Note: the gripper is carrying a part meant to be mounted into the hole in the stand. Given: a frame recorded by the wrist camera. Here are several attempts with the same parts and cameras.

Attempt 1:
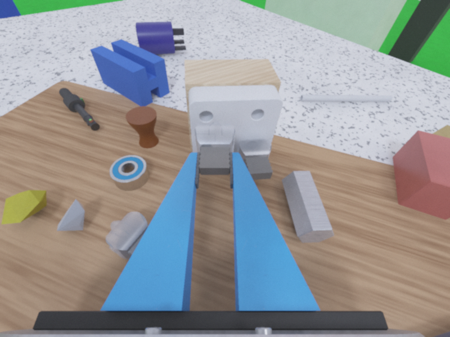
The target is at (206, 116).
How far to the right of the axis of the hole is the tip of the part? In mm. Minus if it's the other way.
+6
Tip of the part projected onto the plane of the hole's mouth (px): (214, 117)
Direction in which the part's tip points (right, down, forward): [0.00, -0.84, 0.55]

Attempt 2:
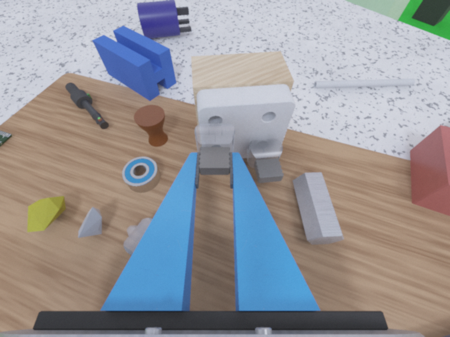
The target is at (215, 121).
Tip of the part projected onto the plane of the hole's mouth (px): (215, 123)
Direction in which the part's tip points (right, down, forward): [0.00, -0.84, 0.55]

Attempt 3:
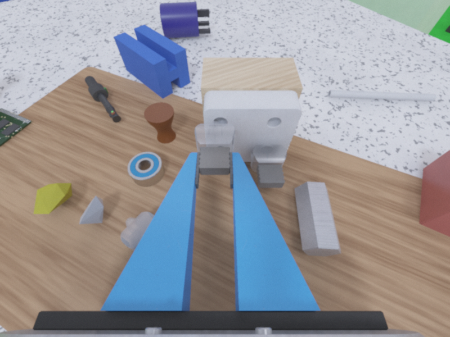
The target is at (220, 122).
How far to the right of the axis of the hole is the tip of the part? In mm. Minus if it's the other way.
-3
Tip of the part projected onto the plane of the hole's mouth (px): (215, 122)
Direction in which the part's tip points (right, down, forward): [0.00, -0.84, 0.55]

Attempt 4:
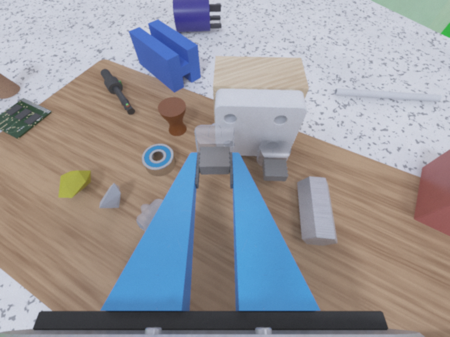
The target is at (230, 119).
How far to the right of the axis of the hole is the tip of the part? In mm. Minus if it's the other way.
-10
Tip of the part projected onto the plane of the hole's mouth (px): (215, 113)
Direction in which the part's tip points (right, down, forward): [-0.01, -0.79, 0.61]

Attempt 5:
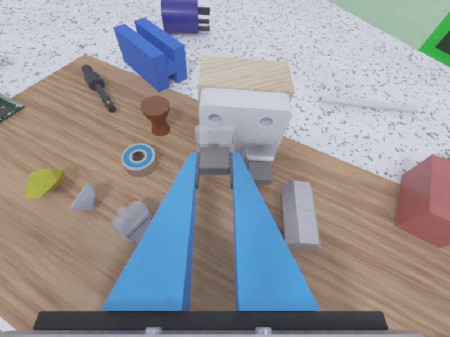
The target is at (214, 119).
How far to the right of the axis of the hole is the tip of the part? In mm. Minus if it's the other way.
+1
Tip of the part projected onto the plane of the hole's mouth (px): (216, 116)
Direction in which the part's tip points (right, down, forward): [0.00, -0.84, 0.55]

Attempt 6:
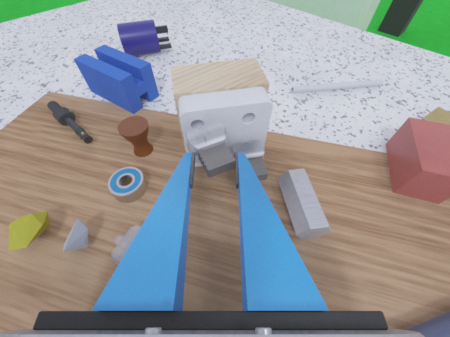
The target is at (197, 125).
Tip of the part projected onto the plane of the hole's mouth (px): (197, 123)
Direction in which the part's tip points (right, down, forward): [-0.42, -0.73, 0.53]

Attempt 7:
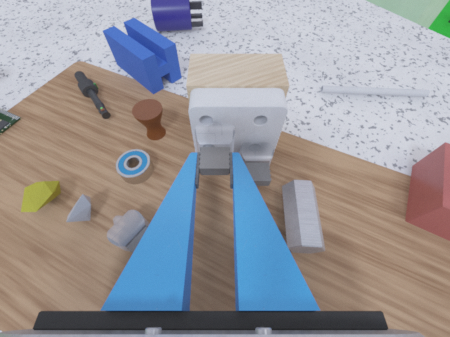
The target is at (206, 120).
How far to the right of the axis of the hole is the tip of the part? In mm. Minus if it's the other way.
+6
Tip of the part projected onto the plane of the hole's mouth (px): (215, 121)
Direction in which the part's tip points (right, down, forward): [0.00, -0.85, 0.52]

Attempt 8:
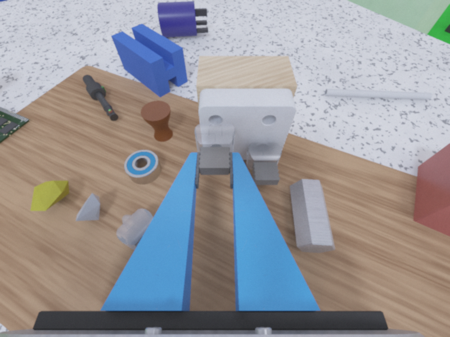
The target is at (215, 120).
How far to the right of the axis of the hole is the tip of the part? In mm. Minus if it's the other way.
0
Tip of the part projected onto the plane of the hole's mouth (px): (215, 120)
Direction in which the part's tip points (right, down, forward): [0.00, -0.84, 0.55]
